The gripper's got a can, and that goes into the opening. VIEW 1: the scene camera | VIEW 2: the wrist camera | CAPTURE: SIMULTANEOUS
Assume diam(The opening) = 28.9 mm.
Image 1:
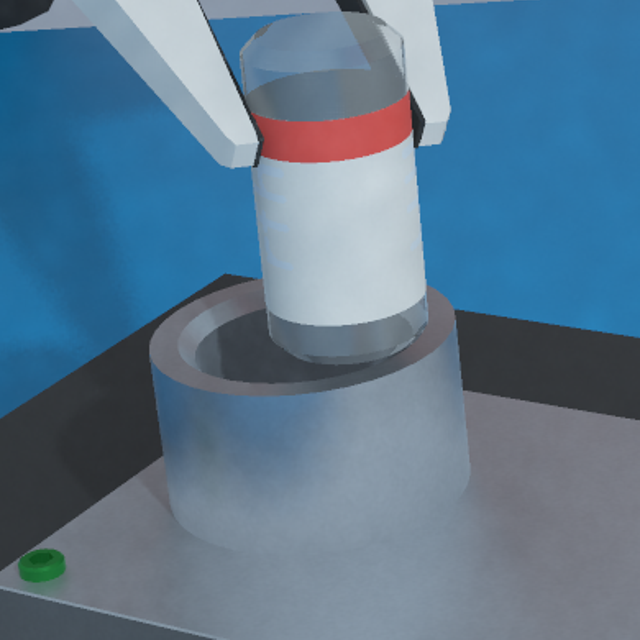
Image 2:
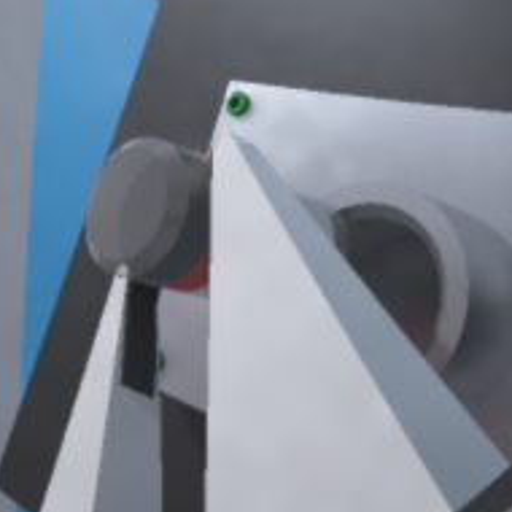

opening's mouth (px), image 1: [302, 330]
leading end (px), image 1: [350, 338]
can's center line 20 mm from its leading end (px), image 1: [335, 192]
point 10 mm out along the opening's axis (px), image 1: [294, 259]
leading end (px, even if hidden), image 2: [305, 257]
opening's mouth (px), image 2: [355, 300]
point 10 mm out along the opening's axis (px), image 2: [320, 290]
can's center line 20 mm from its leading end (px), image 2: [226, 234]
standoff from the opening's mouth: 2 mm
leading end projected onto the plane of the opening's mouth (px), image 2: [313, 260]
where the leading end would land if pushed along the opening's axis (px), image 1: [352, 355]
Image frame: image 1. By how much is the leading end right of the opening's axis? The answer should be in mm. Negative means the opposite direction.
+6
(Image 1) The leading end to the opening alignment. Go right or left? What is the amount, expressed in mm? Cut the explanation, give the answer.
6 mm left
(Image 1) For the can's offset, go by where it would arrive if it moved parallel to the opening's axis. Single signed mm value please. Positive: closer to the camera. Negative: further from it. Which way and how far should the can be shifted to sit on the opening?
-10
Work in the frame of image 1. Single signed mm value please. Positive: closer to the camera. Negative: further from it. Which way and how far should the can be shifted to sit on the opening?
-10
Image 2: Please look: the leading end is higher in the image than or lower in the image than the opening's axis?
higher
